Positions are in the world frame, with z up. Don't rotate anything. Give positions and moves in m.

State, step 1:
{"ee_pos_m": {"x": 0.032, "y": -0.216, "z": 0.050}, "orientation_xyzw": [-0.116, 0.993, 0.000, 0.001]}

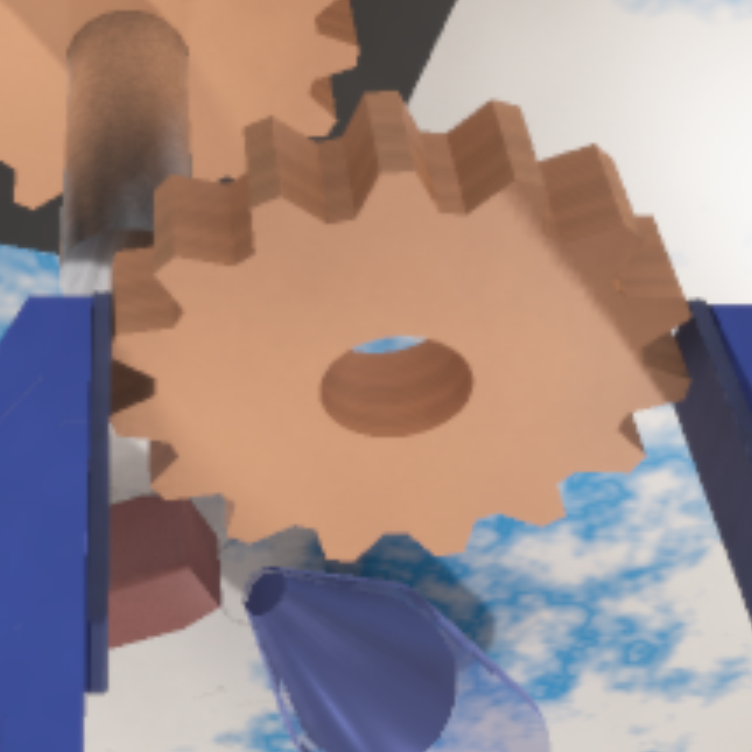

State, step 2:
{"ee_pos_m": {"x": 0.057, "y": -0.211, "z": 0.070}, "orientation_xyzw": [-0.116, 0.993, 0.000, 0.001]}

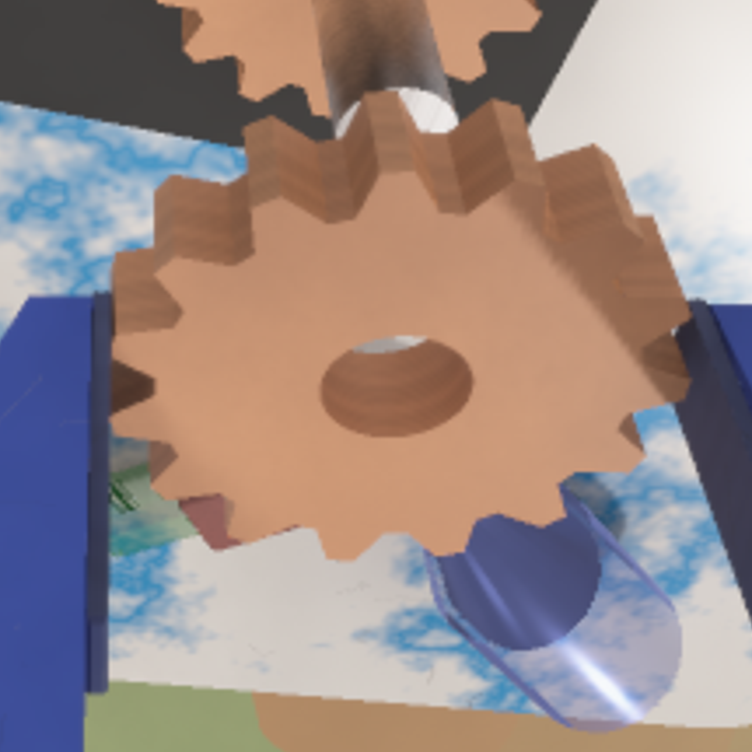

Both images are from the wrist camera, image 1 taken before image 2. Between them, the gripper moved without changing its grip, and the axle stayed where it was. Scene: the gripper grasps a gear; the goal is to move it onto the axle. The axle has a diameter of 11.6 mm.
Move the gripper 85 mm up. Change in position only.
{"x": 0.000, "y": 0.000, "z": 0.085}

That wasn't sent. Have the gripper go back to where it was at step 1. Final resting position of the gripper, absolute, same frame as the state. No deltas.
{"x": 0.032, "y": -0.216, "z": 0.050}

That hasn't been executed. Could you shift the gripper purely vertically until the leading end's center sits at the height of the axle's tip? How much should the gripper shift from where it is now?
{"x": 0.000, "y": 0.000, "z": -0.022}
